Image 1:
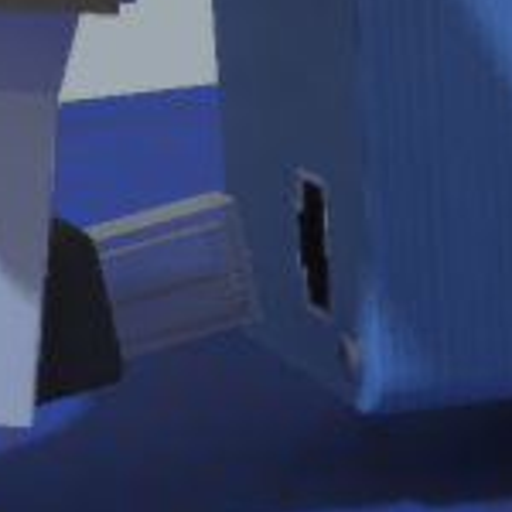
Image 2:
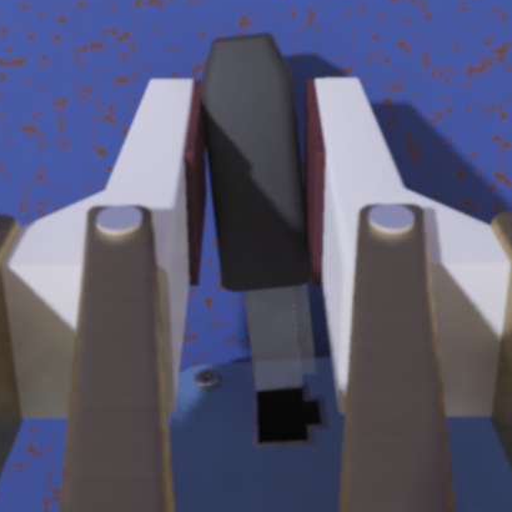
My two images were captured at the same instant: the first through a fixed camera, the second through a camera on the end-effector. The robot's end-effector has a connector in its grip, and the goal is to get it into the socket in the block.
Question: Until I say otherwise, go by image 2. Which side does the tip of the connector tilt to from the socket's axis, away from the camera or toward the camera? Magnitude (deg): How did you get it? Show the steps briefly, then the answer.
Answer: If it were straight, the connector would be seen about 56° from end-on
It's seen about 65° from end-on
Its tail end leans 65 - 56 = 9° away from the camera, so its tip points toward the camera
=> toward, 9°

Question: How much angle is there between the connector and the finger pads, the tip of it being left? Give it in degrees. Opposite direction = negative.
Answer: -6

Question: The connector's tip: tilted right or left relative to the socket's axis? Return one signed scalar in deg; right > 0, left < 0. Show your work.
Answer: Tip at (278, 371)
30 mm back along its center line: (256, 171)
If it were straight, that would be at (267, 180)
The difference has a component of 10.8 px left
At about 7.02 px/mm, that's 10.8 / 7.02 = 1.5 mm
Its tail end leans asin(1.5 / 30) = 3° that way, so its tip points right
=> 3

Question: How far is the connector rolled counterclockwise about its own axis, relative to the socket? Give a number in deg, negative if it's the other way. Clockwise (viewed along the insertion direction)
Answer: -1
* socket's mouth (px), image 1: (316, 245)
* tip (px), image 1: (241, 253)
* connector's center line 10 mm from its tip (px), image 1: (143, 282)
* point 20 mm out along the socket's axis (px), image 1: (112, 269)
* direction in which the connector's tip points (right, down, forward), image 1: [0.93, -0.29, 0.22]
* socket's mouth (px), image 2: (281, 414)
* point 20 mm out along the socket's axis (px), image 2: (274, 293)
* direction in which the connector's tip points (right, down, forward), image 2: [0.11, 0.99, 0.07]
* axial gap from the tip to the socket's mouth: 7.4 mm
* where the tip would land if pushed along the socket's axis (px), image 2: (281, 415)
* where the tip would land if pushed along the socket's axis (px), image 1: (316, 244)

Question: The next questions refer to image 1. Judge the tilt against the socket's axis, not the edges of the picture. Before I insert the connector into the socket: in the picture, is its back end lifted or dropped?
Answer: Dropped

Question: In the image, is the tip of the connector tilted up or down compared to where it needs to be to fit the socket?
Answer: up
